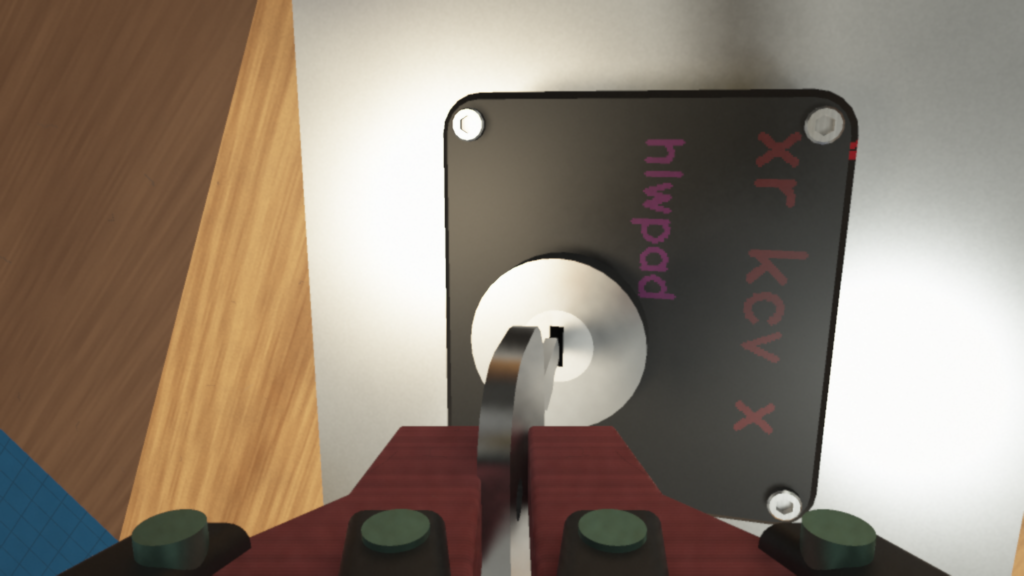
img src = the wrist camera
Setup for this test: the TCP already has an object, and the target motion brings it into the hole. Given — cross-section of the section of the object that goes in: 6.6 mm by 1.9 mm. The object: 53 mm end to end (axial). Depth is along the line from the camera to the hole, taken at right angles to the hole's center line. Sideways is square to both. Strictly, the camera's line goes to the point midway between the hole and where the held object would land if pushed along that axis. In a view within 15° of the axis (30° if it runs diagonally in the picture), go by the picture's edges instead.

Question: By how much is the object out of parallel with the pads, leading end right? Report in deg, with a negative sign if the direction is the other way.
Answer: 9

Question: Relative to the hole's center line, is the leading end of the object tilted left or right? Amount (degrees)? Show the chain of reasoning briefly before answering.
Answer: Leading end at [553, 352]
50 mm back along its center line: [500, 511]
If it were straight, that would be at [456, 512]
The difference has a component of 37.3 px right
At about 10.7 px/mm, that's 37.3 / 10.7 = 3.5 mm
Its tail end leans asin(3.5 / 50) = 4° that way, so its leading end points left
Answer: left, 4°

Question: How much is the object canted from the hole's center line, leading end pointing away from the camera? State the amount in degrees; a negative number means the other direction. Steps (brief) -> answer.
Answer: If it were straight, the object would be seen about 21° from end-on
It's seen about 18° from end-on
Its tail end leans 21 - 18 = 3° toward the camera, so its leading end points away from the camera
Answer: 3
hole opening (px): [556, 346]
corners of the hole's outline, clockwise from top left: [549, 325], [563, 326], [562, 367], [548, 365]
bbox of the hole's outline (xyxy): [548, 325, 563, 367]
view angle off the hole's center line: 20°
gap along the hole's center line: 3.1 mm
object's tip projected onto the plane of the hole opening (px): [556, 346]
